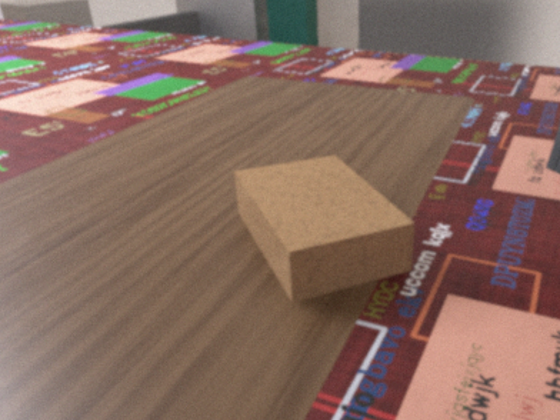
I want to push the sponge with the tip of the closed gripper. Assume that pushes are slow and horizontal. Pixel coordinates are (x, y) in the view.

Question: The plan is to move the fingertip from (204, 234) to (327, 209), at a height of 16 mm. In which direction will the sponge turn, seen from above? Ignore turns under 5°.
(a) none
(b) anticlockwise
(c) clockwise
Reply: a
